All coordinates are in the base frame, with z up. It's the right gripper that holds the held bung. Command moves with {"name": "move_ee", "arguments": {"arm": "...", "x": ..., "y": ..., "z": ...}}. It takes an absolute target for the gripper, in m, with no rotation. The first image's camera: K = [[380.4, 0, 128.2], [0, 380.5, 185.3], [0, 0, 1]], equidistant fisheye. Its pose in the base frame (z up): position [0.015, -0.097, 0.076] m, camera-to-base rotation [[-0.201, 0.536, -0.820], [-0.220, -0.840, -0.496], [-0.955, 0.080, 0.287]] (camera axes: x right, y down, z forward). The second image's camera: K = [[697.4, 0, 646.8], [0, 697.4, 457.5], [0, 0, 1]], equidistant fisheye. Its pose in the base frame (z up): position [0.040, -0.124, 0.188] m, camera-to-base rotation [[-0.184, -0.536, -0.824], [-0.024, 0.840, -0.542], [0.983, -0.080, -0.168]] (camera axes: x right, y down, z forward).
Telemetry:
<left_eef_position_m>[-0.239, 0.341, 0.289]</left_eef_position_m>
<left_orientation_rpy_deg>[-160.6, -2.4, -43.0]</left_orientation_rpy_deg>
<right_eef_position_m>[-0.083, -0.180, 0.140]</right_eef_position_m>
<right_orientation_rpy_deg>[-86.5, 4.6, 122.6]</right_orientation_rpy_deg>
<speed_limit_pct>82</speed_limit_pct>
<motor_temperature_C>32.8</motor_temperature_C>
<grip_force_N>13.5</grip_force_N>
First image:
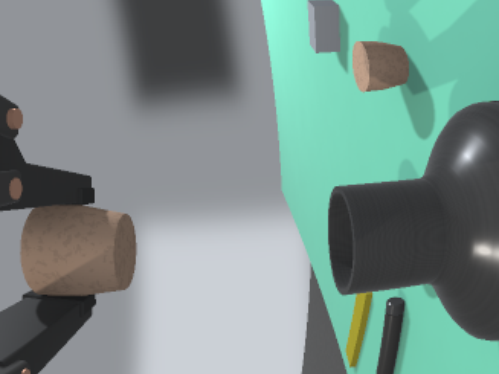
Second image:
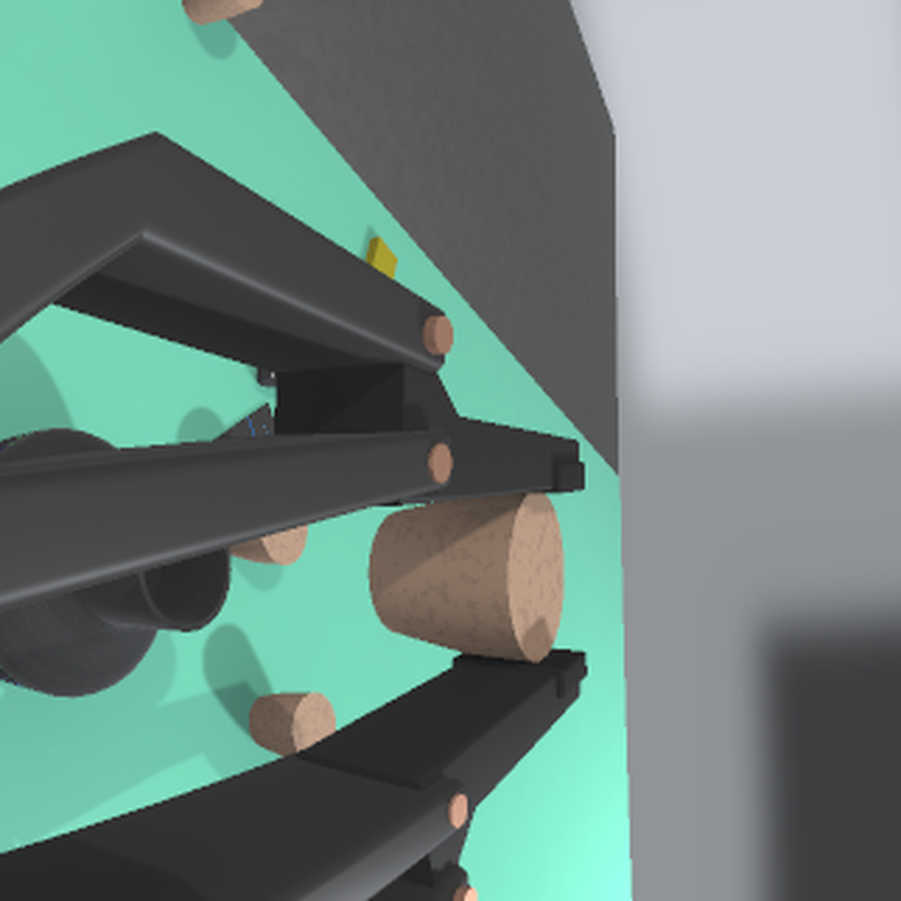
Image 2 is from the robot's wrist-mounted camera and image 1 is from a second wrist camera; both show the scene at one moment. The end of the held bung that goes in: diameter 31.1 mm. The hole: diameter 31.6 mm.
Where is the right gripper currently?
[-0.083, -0.180, 0.140]

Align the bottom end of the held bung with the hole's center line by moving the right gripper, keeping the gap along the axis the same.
{"name": "move_ee", "arguments": {"arm": "right", "x": -0.086, "y": -0.184, "z": 0.140}}
